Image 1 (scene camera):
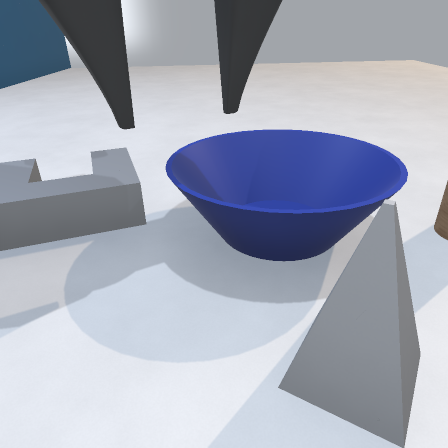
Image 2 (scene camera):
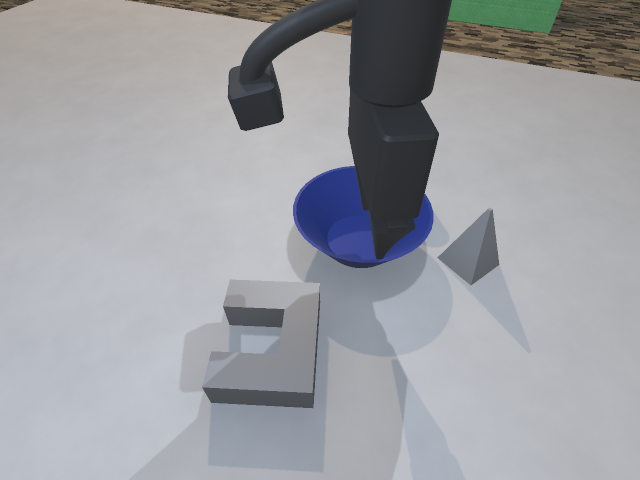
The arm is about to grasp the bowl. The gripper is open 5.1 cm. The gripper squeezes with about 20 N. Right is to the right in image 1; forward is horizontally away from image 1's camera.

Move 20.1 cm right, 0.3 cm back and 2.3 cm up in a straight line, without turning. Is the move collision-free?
Yes
